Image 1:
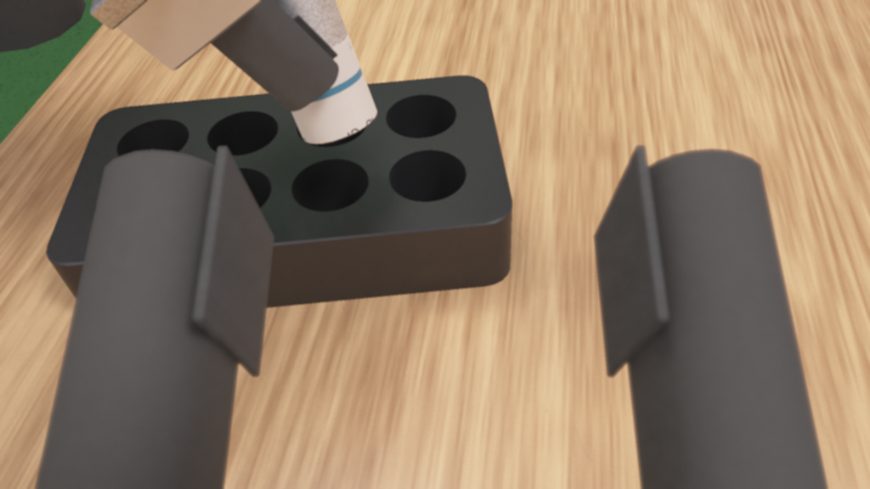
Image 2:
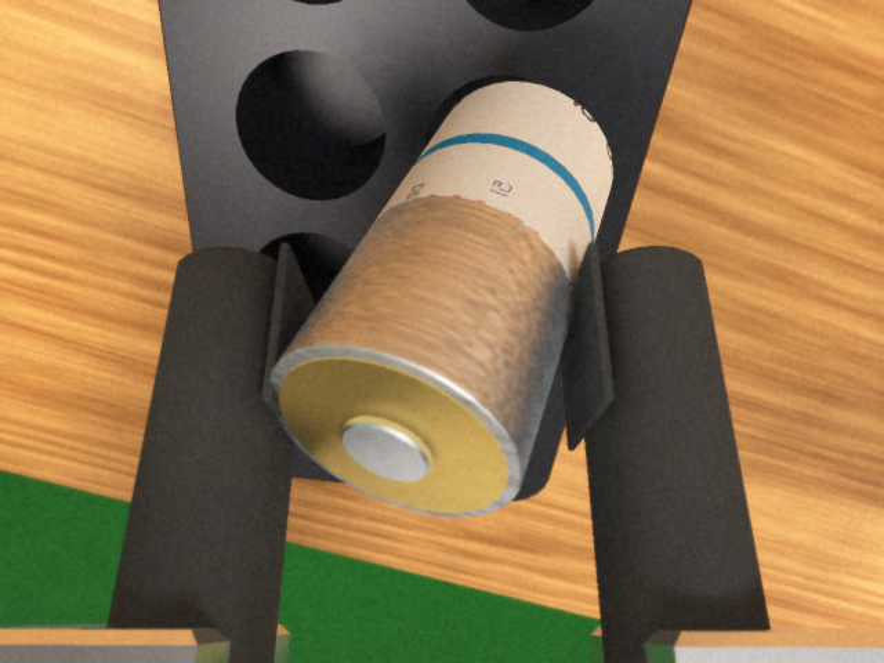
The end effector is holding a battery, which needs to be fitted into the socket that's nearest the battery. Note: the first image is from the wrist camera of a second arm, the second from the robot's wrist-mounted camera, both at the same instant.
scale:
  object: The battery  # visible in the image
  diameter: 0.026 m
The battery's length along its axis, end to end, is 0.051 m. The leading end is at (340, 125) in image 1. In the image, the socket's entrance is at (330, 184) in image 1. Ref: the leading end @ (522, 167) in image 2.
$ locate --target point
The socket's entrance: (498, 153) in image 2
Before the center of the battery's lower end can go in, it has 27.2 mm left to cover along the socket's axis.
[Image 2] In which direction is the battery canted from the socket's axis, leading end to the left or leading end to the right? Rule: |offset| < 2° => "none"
Right

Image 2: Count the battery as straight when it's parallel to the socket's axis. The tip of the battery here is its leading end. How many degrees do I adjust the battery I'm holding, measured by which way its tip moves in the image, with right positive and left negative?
-18°

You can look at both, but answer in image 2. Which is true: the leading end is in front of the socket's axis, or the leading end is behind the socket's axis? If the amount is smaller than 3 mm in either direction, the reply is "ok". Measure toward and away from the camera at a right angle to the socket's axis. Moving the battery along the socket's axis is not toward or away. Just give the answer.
In front

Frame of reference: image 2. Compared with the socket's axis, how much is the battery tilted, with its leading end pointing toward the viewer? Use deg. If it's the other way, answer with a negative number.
+9

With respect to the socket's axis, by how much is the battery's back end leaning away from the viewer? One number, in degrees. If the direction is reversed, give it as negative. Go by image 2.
+9

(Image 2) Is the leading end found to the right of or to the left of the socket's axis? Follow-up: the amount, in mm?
3.6 mm right

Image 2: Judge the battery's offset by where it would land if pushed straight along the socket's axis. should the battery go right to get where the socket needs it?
no
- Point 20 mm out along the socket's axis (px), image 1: (320, 141)
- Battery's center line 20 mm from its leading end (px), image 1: (317, 68)
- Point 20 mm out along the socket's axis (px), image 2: (501, 196)
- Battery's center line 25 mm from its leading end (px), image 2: (469, 277)
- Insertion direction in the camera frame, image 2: [0.05, -0.58, 0.81]
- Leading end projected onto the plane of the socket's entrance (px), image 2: (514, 111)
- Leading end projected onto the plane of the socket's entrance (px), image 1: (352, 185)
